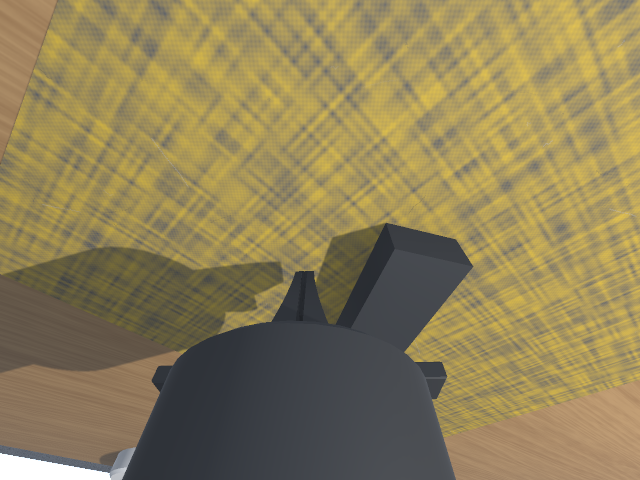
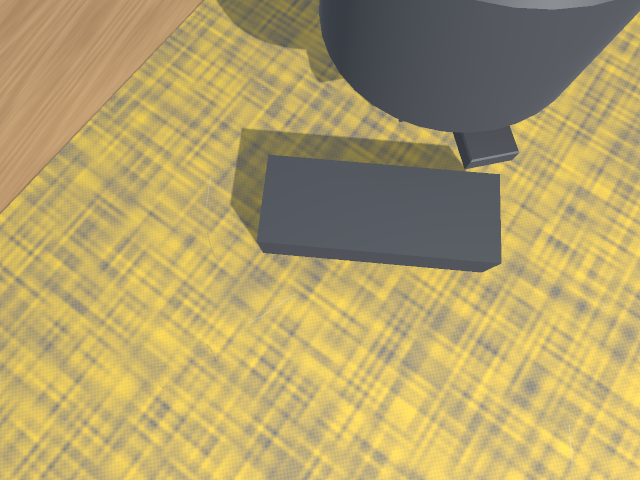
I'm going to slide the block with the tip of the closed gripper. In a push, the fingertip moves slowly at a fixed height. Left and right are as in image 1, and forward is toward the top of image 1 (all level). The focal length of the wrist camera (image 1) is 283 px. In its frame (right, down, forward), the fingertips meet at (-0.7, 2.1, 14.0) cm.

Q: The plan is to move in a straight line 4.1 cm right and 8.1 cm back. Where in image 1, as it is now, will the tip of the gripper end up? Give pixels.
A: (371, 367)

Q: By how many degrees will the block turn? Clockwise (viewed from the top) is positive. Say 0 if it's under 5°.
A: -27
